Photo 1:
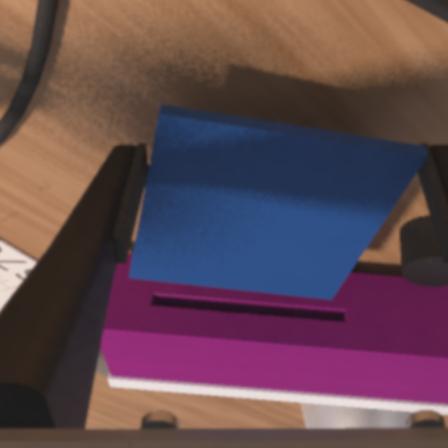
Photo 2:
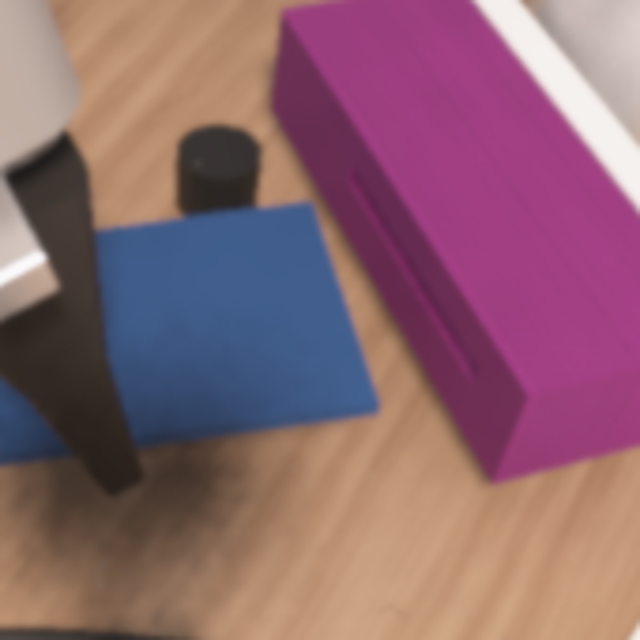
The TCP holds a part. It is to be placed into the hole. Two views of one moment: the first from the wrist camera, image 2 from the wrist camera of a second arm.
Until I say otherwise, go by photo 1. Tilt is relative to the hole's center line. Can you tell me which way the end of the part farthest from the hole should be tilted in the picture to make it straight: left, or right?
Left
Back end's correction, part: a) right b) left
b
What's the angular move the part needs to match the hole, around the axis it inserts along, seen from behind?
4 degrees clockwise
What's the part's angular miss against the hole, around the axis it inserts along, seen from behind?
4 degrees counterclockwise
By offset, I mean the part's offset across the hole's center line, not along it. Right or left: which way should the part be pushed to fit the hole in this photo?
It should be pushed to the right.
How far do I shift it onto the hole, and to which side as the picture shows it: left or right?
5.2 mm to the right
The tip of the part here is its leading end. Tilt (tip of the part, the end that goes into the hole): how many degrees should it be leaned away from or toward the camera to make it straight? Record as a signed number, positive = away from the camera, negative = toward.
3°
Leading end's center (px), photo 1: [233, 284]
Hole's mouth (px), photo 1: [249, 307]
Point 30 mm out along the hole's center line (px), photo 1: [253, 262]
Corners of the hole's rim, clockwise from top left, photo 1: [153, 294], [345, 310], [345, 321], [151, 305]
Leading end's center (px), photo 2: [343, 300]
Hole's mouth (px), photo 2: [408, 267]
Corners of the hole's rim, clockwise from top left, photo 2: [352, 166], [477, 367], [472, 380], [349, 180]
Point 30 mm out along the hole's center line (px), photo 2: [269, 299]
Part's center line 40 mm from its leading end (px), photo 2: [141, 327]
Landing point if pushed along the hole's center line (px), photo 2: [420, 282]
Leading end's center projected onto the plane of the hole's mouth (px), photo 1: [232, 308]
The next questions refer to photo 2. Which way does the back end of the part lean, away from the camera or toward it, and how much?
Away from the camera, 9 degrees.
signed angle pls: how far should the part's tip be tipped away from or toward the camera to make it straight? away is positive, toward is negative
+9°
